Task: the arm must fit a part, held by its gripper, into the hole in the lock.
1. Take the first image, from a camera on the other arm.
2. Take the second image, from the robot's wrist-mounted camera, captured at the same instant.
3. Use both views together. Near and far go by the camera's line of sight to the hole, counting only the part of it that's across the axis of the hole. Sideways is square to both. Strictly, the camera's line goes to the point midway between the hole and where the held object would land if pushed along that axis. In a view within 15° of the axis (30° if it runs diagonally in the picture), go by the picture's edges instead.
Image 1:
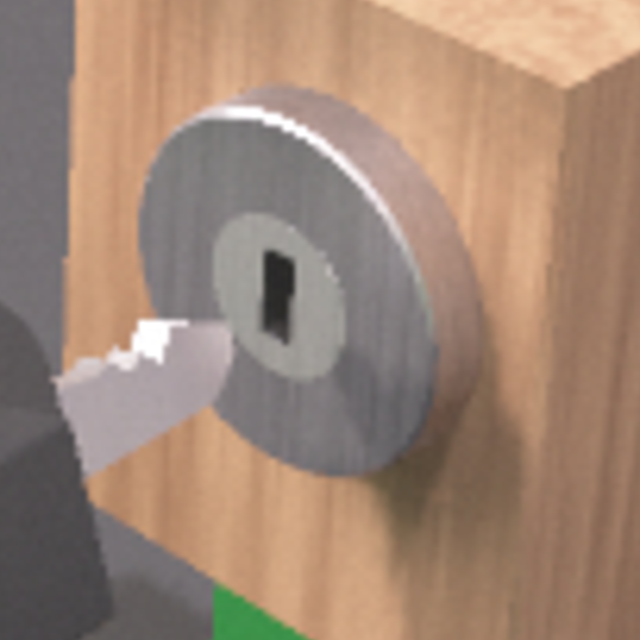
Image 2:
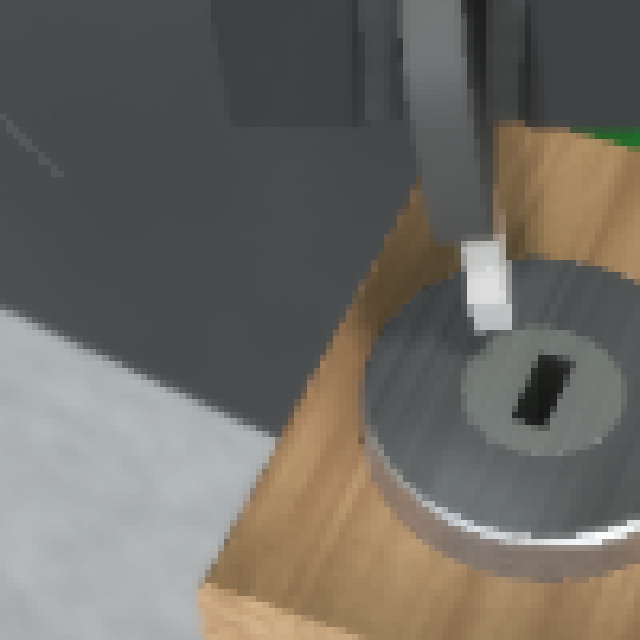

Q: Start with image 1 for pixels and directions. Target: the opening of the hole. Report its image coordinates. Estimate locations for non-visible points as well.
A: (278, 296)
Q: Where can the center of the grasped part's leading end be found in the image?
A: (217, 337)
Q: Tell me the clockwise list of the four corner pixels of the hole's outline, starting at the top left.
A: (265, 245), (296, 261), (290, 347), (260, 330)
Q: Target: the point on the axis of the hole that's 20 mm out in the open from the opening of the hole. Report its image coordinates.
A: (88, 397)
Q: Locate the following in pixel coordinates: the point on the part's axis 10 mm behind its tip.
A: (130, 387)
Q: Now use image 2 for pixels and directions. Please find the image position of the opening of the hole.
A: (543, 389)
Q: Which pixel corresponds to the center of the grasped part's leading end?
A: (493, 319)
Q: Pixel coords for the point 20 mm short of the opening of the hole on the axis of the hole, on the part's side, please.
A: (555, 226)
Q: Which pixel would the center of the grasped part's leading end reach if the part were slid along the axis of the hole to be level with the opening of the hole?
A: (490, 402)
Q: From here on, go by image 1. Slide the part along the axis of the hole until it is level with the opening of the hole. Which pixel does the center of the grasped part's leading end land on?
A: (316, 283)
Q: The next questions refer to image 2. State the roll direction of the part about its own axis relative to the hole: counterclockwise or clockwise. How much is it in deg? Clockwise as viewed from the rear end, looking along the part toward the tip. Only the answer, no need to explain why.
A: Counterclockwise, 20 degrees
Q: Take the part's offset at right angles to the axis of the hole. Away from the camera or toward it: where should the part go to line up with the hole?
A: Away from it
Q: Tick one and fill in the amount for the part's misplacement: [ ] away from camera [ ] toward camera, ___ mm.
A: Toward camera, 1.7 mm
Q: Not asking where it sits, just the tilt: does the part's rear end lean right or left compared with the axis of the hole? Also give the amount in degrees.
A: Left, 6 degrees
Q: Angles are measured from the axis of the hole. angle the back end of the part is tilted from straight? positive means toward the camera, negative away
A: +2°
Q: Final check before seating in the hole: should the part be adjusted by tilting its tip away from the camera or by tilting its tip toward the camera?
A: It should be adjusted by tilting its tip 2° toward the camera.
